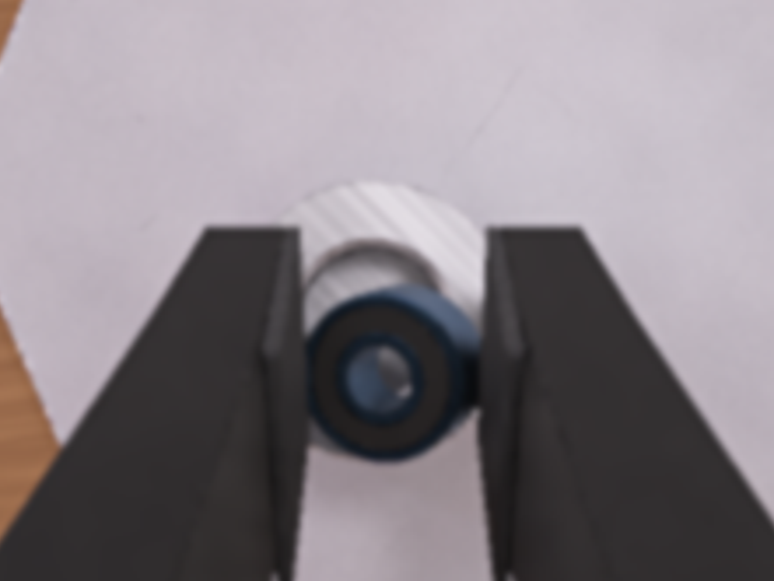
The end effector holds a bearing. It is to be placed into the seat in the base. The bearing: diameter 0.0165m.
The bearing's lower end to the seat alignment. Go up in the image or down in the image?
Up
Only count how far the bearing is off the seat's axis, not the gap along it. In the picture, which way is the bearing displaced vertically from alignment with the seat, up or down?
Down
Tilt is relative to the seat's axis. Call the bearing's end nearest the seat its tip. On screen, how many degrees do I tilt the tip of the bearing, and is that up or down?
9.8°, down
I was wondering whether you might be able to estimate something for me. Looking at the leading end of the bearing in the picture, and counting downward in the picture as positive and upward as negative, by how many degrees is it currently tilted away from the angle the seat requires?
-9.8°
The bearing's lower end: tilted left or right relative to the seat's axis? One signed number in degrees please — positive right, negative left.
19.4
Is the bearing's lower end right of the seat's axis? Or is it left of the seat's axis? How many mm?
Right, 4 mm
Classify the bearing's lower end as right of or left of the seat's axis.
Right
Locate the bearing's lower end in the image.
(406, 365)
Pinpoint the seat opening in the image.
(371, 320)
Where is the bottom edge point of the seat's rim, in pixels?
(371, 397)
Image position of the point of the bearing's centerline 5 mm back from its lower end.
(390, 374)
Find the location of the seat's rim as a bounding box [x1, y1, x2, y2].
[296, 245, 447, 396]
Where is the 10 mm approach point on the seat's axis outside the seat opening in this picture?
(370, 316)
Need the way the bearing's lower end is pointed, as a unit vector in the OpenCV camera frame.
[0.33, -0.17, 0.93]
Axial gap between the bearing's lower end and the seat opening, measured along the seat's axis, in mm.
Hard to tell from nearly end-on: about 4 to 18 mm. A side view would help.
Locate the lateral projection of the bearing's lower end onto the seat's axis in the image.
(369, 314)
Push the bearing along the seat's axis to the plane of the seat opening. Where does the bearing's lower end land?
(405, 366)
